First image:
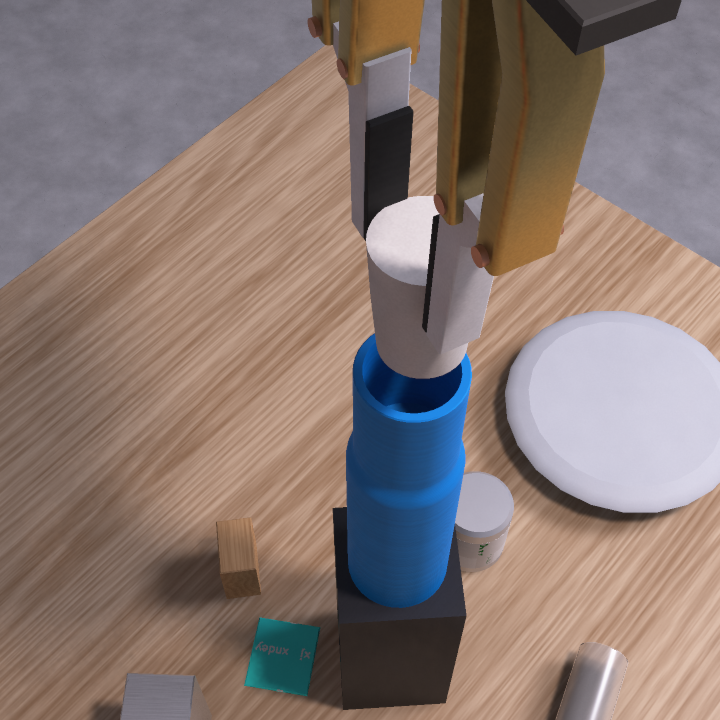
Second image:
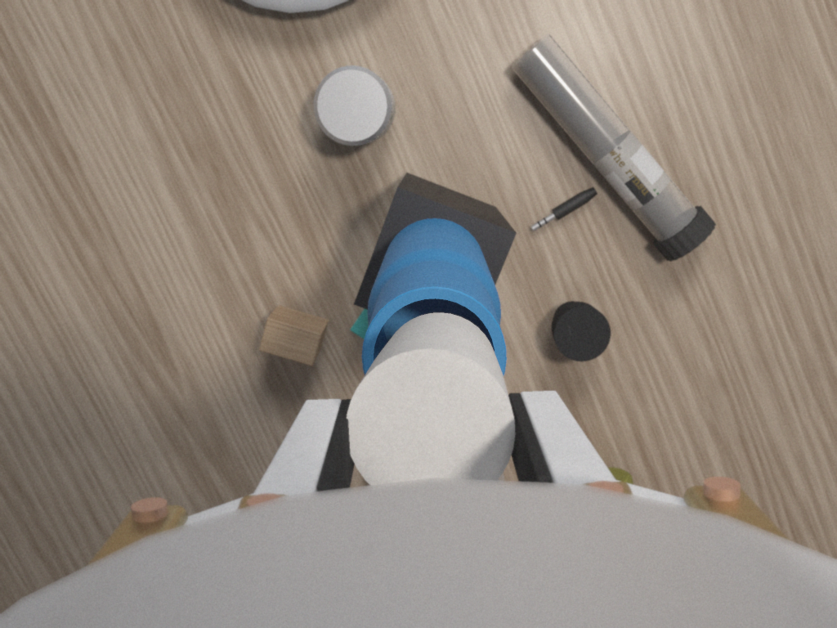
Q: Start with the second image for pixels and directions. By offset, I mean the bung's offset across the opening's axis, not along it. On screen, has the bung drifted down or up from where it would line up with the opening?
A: Up
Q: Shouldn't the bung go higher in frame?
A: No
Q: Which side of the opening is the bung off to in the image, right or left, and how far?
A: Right, 1.2 mm
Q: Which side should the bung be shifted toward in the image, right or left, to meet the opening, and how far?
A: Left, 1.2 mm
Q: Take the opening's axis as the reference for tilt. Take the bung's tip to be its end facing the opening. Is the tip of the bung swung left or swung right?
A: It's swung right.
